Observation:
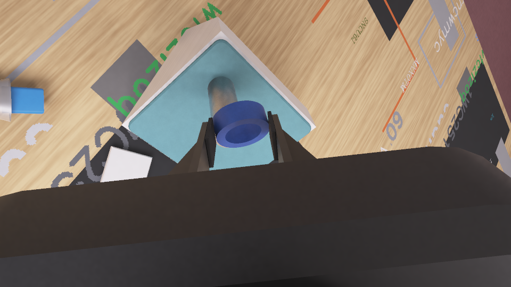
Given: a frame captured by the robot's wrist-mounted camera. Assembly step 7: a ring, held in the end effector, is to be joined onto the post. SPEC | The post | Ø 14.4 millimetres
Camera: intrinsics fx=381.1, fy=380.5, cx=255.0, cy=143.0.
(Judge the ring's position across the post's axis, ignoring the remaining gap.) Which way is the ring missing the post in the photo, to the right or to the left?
It's missing it to the right.
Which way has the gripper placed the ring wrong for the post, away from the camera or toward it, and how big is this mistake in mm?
Toward the camera, 13.4 mm.
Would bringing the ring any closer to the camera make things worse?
Yes
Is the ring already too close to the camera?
Yes
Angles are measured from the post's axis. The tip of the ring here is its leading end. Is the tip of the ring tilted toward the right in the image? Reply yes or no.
no
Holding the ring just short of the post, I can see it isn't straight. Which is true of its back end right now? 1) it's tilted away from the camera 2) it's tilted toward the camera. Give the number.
1
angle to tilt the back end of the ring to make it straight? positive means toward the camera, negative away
+25°
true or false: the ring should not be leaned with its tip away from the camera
false
